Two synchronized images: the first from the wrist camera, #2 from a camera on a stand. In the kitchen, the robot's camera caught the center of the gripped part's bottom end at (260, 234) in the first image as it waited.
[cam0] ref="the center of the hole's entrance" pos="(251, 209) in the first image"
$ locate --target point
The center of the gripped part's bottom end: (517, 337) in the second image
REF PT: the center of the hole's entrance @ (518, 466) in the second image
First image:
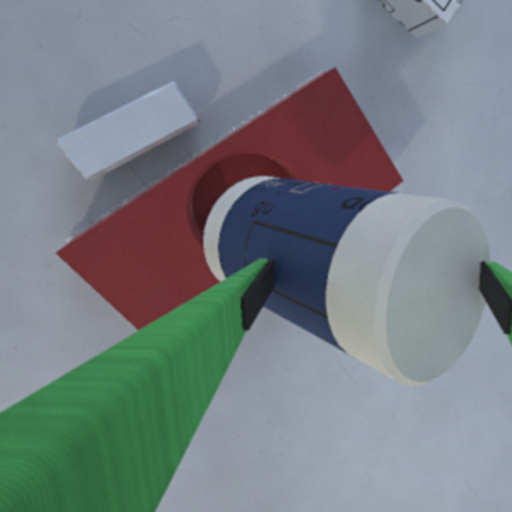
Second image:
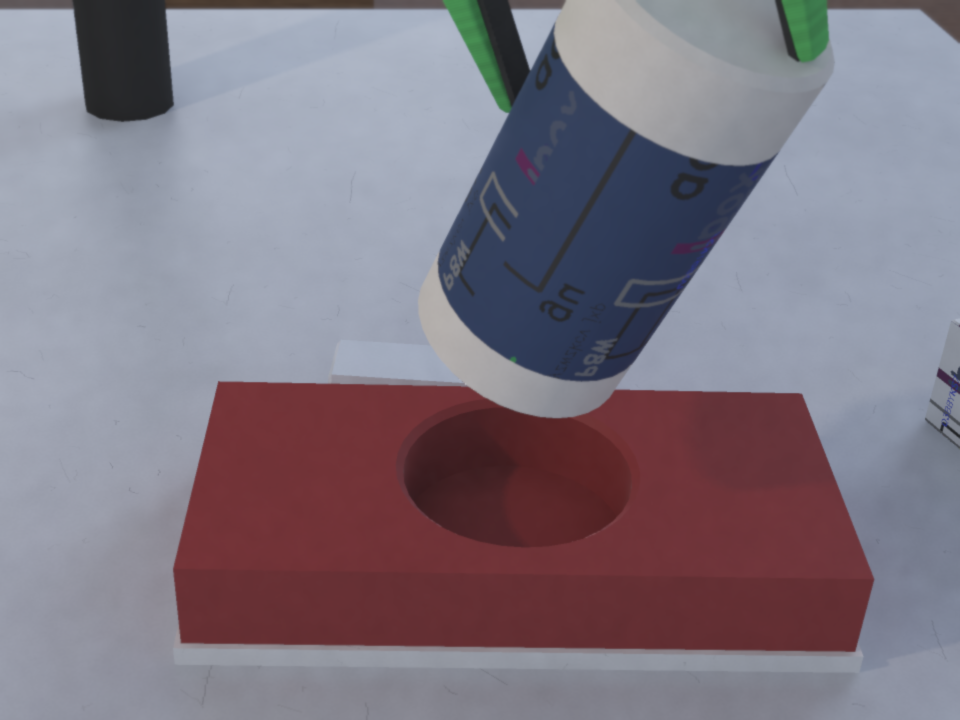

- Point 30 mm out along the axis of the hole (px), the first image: (257, 219)
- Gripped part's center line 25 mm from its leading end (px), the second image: (559, 268)
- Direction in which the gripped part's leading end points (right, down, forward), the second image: [-0.38, 0.65, 0.66]
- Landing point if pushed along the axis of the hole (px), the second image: (508, 474)
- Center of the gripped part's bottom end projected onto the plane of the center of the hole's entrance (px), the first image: (250, 216)
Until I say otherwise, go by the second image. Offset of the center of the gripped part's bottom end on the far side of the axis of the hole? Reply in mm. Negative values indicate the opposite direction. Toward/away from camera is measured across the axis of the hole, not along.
-3.7
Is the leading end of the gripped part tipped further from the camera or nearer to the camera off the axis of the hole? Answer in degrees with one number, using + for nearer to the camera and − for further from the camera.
-11
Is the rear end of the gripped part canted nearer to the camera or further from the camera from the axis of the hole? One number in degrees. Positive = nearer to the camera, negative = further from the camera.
11
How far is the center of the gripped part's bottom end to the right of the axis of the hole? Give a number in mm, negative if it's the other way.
-2.4
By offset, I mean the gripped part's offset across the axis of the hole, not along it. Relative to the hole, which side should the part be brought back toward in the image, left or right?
Right
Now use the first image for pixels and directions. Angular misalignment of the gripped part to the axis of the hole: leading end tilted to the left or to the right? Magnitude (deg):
23 degrees left
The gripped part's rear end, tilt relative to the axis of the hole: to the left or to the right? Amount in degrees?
23 degrees right
